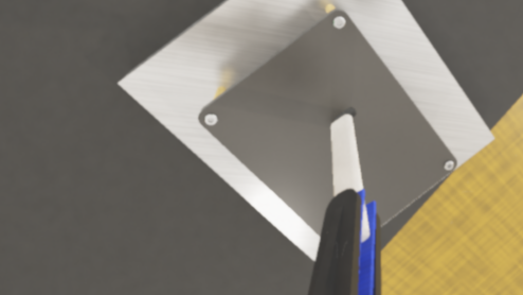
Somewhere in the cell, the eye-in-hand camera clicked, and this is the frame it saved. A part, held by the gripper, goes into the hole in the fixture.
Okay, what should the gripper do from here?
Swing the part's rear end 5.9 degrees right, pivoting on its leading end. Shift the part 2.7 mm right and 0.8 mm closer to the camera. Then push it straight in.

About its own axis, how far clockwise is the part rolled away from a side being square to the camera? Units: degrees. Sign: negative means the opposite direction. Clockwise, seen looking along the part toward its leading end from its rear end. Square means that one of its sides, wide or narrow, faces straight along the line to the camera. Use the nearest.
-31.6
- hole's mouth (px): (345, 116)
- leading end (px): (341, 122)
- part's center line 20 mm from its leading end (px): (343, 144)
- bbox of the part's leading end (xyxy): [331, 114, 352, 131]
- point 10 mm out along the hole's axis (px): (348, 125)
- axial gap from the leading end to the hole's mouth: 3.3 mm
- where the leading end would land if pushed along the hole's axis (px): (340, 120)
